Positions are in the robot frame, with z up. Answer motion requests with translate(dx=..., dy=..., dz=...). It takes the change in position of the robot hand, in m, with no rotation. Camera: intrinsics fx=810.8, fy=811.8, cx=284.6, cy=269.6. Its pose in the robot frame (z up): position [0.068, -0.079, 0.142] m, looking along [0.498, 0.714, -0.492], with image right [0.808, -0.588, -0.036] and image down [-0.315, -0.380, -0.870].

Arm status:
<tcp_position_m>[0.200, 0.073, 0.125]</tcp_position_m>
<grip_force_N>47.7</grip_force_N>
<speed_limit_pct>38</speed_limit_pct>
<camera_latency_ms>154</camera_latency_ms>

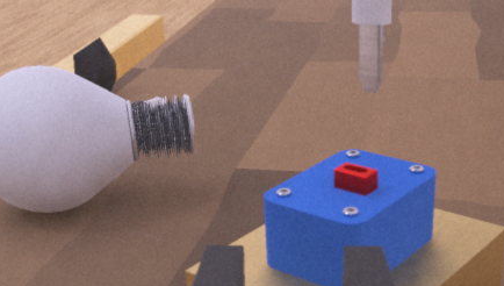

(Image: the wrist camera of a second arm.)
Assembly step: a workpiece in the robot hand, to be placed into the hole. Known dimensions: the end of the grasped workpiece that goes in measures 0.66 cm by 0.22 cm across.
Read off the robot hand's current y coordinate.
0.073 m
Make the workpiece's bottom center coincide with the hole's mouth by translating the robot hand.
translate(dx=0.001, dy=0.007, dz=-0.023)
